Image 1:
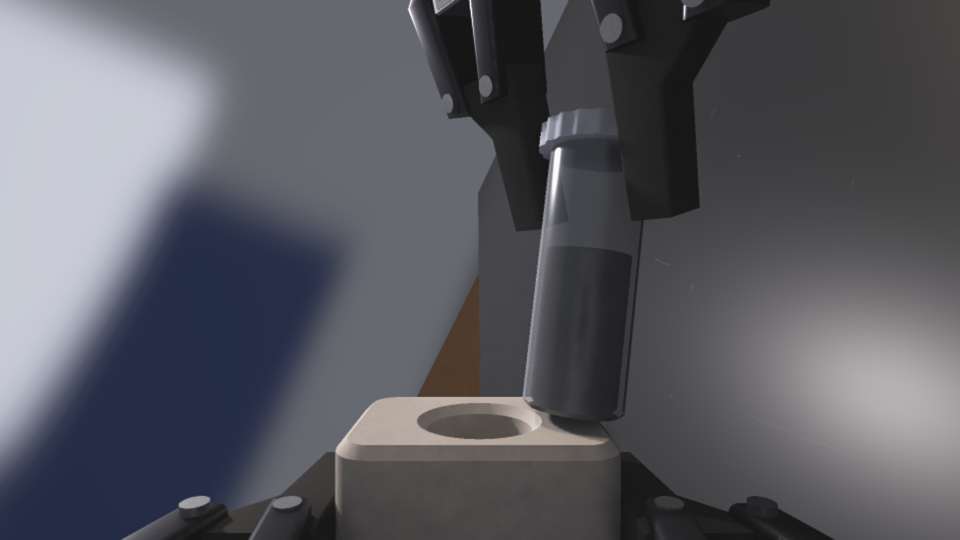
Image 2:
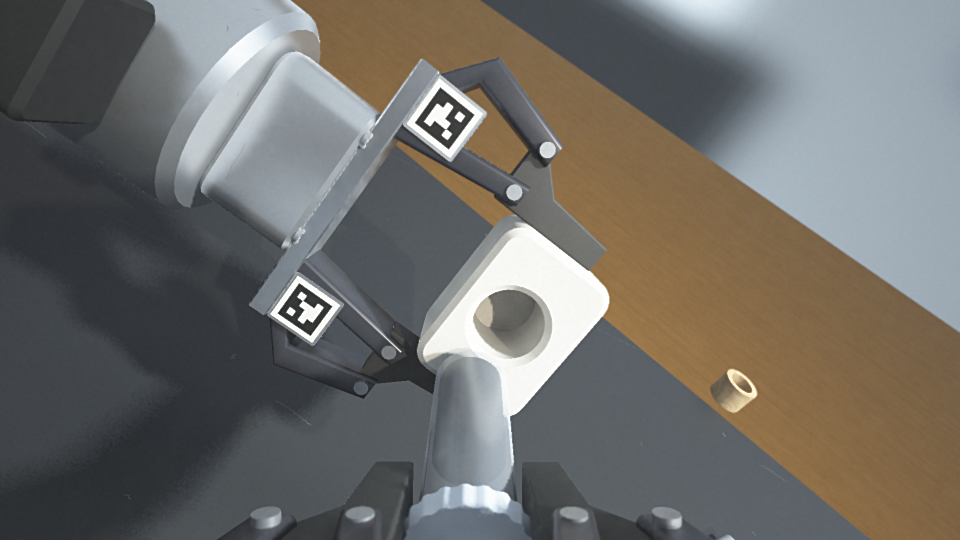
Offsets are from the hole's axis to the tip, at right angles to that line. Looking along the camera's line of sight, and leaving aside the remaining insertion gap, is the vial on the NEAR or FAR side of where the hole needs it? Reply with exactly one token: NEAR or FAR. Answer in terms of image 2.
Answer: FAR
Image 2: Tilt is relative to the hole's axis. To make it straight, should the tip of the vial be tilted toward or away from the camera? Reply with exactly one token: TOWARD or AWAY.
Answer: AWAY
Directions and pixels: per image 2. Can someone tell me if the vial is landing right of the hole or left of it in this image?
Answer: It's landing left of it.
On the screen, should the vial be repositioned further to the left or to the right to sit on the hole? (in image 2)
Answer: It should be repositioned further to the right.
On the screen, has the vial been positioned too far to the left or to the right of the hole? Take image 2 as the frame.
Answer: It has been positioned too far to the left.
